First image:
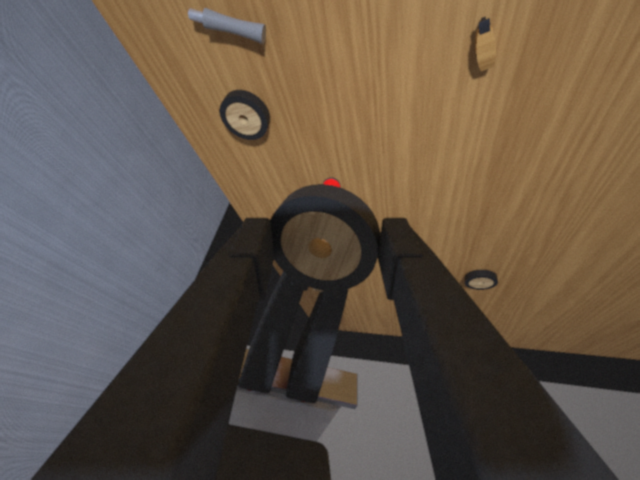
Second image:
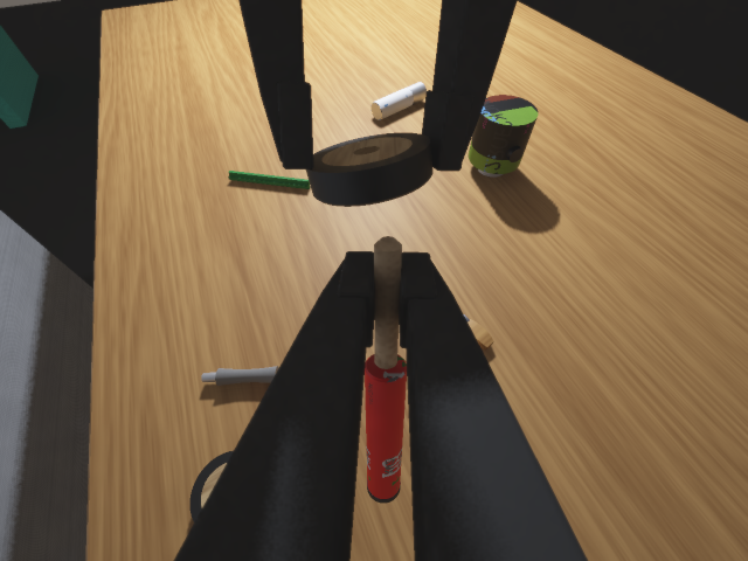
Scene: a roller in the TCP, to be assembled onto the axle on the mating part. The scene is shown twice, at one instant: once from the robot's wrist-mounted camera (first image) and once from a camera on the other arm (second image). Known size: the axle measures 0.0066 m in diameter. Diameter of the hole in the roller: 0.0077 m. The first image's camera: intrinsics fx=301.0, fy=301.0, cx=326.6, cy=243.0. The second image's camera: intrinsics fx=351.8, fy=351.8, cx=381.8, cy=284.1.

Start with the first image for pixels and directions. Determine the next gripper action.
Swing the roller's rear end 10.4 degrees right, pivoting on its leading end. Move the roller 1 mm left and 30 mm away from the camera. Then slide it straight on.
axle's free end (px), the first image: x=319, y=288
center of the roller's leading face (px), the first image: x=327, y=232
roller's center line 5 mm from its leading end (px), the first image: x=323, y=241
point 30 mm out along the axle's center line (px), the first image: x=311, y=351
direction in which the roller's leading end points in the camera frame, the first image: [0.24, -0.56, 0.80]
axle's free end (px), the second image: x=388, y=239
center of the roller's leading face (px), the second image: x=372, y=182
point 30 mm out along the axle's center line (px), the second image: x=390, y=91
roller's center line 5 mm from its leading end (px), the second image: x=369, y=165
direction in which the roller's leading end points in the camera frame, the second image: [0.17, 0.81, 0.57]
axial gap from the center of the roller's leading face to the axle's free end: 5 mm
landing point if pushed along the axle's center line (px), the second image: x=372, y=198
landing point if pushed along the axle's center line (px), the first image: x=328, y=225

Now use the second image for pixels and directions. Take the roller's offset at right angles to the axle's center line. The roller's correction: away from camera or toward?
Toward the camera.

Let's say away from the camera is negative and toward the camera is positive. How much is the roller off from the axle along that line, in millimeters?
-30 mm
